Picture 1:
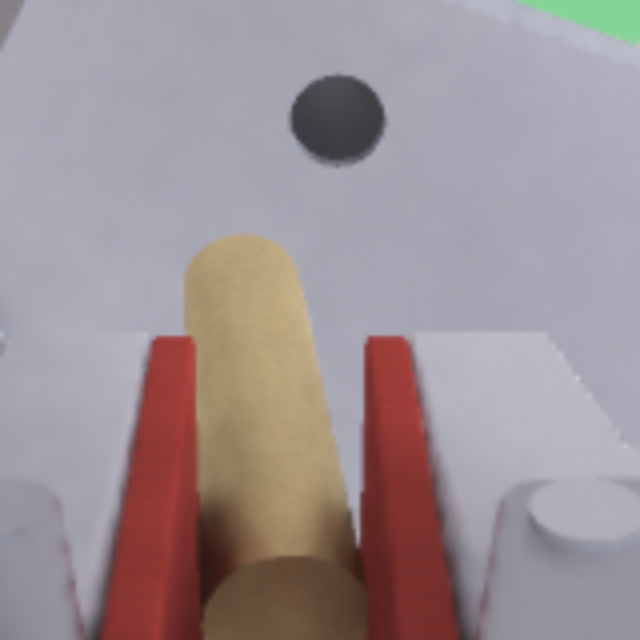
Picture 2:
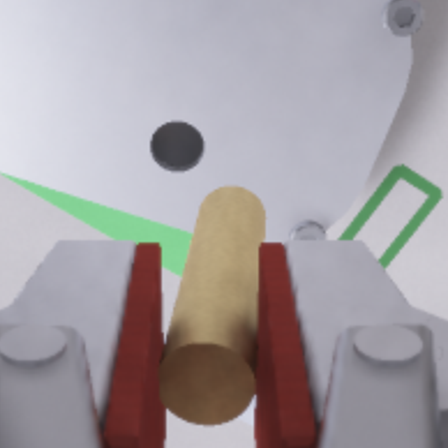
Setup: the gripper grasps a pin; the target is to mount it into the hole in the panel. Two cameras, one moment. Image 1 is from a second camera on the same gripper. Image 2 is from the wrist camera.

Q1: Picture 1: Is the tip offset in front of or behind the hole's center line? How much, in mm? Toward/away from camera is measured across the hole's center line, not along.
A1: Behind, 3.0 mm

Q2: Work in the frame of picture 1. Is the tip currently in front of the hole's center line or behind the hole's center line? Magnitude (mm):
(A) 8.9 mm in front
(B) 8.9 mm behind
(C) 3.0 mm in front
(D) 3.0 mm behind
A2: D

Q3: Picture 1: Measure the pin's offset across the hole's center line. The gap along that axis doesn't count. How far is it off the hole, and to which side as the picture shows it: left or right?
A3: 8.2 mm to the left

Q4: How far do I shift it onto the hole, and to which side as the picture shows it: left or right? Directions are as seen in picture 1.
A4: 8.2 mm to the right

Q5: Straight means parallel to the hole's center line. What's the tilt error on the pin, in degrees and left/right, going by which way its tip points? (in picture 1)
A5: 5° left

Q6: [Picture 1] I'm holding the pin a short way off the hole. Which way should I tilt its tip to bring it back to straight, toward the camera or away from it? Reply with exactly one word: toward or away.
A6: away

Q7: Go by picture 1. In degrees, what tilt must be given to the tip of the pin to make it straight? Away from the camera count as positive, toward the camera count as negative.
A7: +4°

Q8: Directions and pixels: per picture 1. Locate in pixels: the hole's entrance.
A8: (337, 121)

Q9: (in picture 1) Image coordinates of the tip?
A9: (241, 287)

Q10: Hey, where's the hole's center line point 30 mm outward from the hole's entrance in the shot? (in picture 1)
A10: (352, 231)

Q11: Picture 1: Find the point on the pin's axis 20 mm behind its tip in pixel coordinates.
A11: (261, 431)

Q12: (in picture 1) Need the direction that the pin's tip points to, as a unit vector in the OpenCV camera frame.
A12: [-0.08, -0.36, 0.93]

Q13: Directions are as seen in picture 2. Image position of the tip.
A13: (232, 217)

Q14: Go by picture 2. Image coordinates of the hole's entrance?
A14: (177, 146)

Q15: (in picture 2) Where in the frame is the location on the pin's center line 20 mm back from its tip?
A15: (220, 288)

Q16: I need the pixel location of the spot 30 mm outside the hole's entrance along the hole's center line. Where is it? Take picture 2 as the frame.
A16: (169, 229)

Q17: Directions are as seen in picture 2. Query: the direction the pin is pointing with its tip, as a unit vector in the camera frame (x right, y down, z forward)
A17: [0.08, -0.29, 0.95]

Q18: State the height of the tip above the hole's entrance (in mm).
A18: 33.1 mm

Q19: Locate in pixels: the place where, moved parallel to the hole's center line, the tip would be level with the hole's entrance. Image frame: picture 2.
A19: (227, 128)

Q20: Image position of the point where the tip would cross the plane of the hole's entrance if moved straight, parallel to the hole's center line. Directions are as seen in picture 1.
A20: (250, 154)
